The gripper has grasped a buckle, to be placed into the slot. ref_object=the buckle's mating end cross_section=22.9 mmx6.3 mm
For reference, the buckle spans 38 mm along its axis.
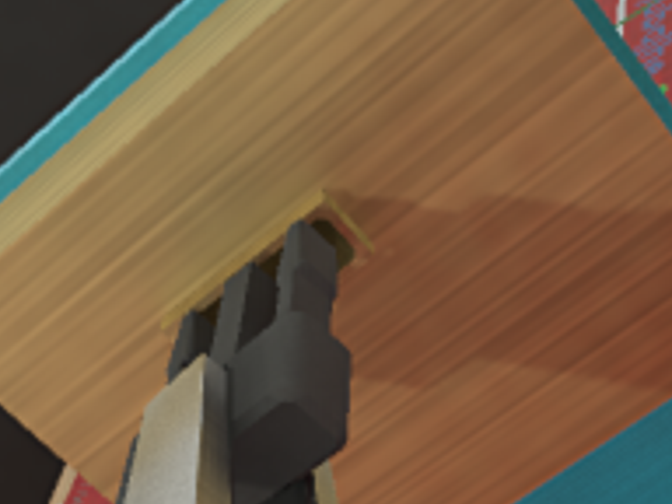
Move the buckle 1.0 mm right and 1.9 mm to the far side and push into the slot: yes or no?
No. Tilt the buckle's rear end 6.2° right and 5.4° to the near side, pivoting on its leading end. Twist it 4.5° clockwise, as seen from its rear end. Then make that move, and guide it straight in.
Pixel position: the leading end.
(257, 286)
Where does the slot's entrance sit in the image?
(266, 294)
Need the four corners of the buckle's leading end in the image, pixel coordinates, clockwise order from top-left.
(180, 319), (300, 216), (338, 251), (217, 350)
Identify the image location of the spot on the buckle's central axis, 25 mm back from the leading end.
(237, 409)
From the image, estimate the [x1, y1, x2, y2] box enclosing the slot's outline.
[174, 213, 360, 370]
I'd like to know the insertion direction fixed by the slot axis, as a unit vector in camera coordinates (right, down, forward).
[-0.01, -0.51, 0.86]
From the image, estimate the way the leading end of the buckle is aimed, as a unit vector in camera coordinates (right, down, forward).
[0.10, -0.59, 0.80]
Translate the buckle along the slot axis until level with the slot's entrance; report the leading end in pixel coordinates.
(257, 280)
